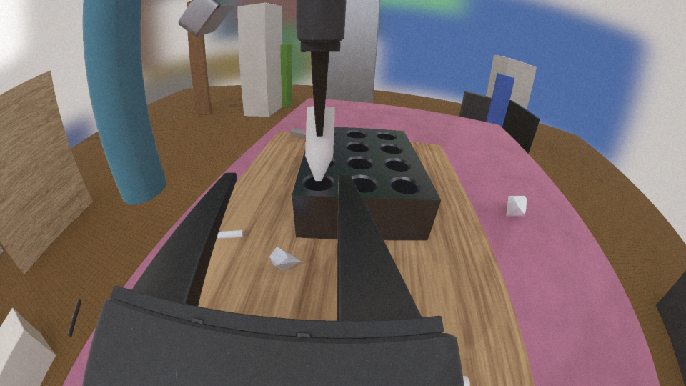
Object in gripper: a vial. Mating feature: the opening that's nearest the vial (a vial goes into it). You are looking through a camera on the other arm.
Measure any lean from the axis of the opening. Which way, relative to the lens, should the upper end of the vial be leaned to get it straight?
Toward the lens
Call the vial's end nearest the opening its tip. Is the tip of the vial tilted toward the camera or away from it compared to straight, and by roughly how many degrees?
Toward the camera, 20°
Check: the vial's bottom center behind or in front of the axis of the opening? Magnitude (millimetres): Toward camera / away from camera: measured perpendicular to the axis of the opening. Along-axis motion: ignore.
0 mm
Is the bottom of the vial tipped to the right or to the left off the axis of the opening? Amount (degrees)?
left, 2°
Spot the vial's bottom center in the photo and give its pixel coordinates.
(318, 180)
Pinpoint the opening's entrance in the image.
(318, 181)
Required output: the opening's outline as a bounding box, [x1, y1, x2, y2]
[304, 174, 332, 189]
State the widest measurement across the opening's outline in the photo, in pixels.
28 px
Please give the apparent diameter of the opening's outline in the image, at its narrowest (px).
15 px
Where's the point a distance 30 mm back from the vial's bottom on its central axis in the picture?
(319, 146)
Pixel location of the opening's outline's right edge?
(332, 181)
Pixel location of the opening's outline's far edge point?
(318, 174)
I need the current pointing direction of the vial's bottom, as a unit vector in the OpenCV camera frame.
[-0.05, 0.97, 0.25]
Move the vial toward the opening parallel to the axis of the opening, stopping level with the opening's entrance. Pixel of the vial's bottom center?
(318, 181)
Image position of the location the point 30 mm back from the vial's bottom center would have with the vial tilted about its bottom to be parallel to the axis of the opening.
(318, 149)
